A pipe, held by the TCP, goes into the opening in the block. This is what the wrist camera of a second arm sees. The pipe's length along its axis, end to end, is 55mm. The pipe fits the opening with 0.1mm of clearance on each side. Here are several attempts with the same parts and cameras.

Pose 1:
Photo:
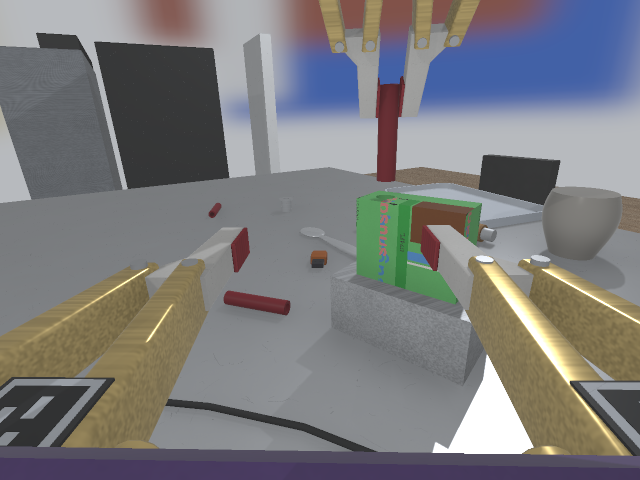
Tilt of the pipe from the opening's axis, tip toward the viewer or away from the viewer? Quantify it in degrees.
0°
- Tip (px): (385, 180)
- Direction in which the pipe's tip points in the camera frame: [0.03, 0.94, 0.34]

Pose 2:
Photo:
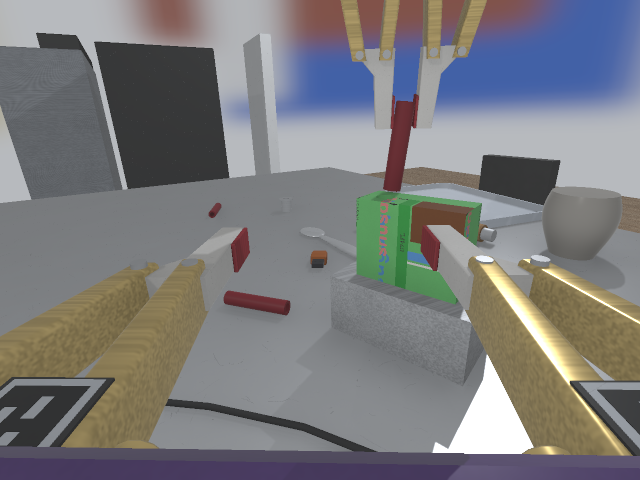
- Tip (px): (391, 189)
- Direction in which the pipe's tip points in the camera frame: [-0.08, 0.93, 0.35]

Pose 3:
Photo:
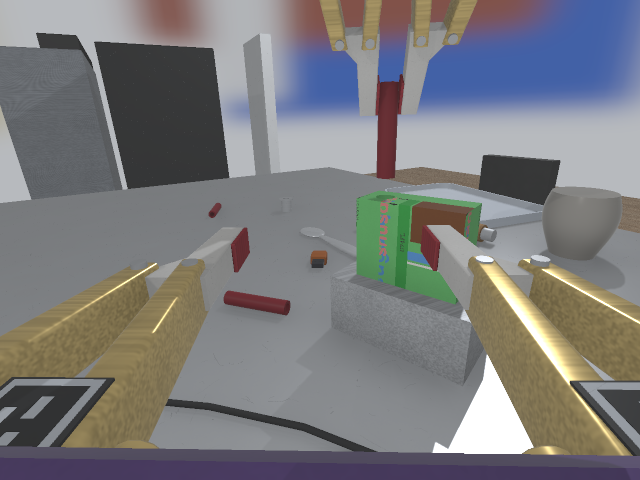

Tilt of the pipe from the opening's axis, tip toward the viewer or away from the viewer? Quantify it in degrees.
1° toward
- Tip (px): (385, 177)
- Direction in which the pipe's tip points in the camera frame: [0.03, 0.95, 0.32]

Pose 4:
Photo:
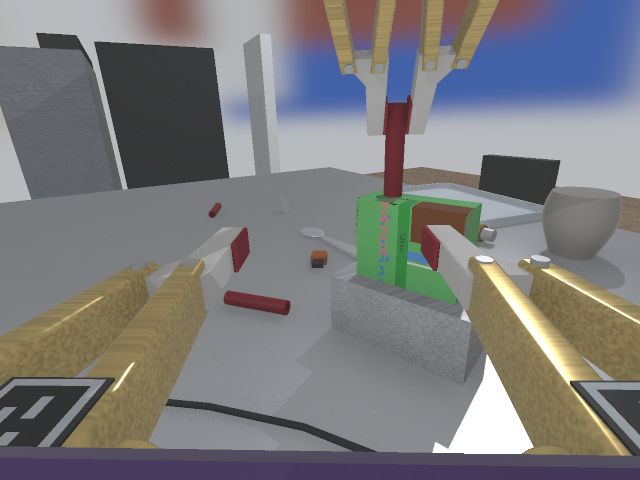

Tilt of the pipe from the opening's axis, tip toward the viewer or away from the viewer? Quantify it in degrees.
0°
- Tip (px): (392, 195)
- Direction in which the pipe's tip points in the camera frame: [0.03, 0.94, 0.34]

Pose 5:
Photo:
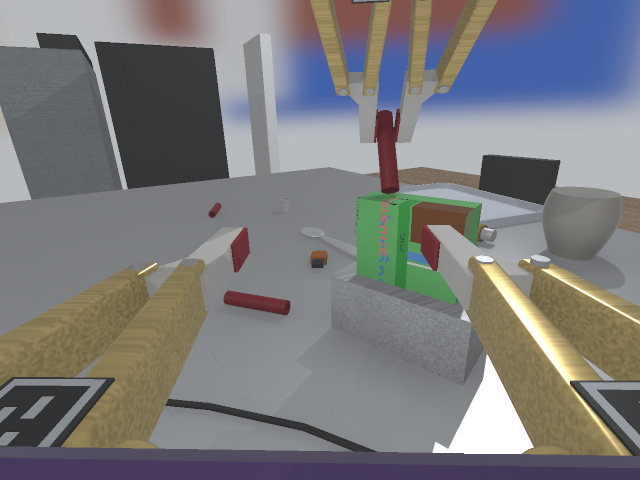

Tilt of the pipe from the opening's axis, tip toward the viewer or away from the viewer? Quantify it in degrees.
33° toward
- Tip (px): (390, 190)
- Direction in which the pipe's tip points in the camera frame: [0.03, 0.97, -0.23]

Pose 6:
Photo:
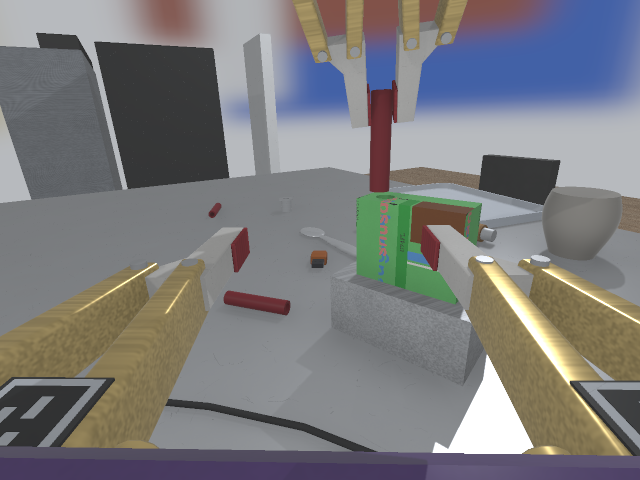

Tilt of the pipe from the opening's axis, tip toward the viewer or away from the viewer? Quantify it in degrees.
0°
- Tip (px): (379, 190)
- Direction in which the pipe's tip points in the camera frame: [0.03, 0.94, 0.34]

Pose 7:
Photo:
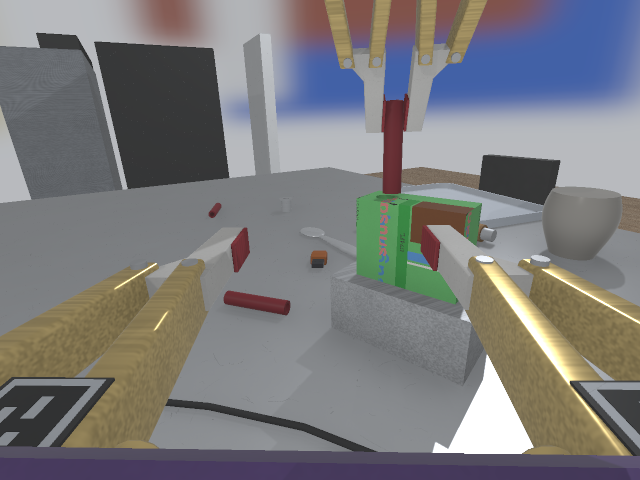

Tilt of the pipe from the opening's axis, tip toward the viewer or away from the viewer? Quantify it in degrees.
6° toward
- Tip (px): (391, 193)
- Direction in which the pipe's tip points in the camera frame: [0.02, 0.97, 0.23]

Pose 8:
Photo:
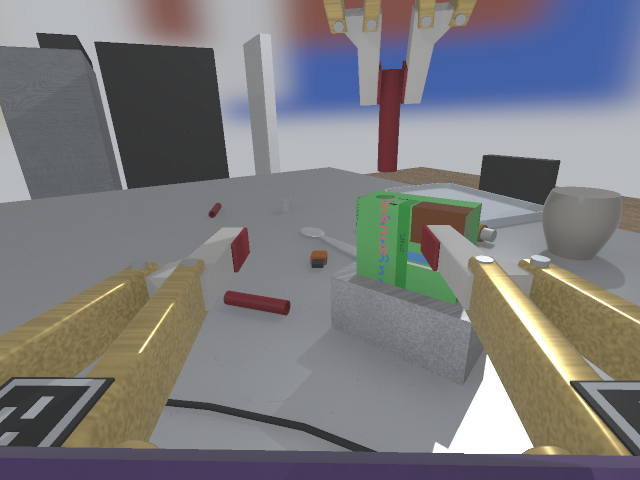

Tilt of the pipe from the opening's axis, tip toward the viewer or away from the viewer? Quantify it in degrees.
3° away
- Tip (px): (387, 170)
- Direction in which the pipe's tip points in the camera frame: [0.04, 0.92, 0.40]
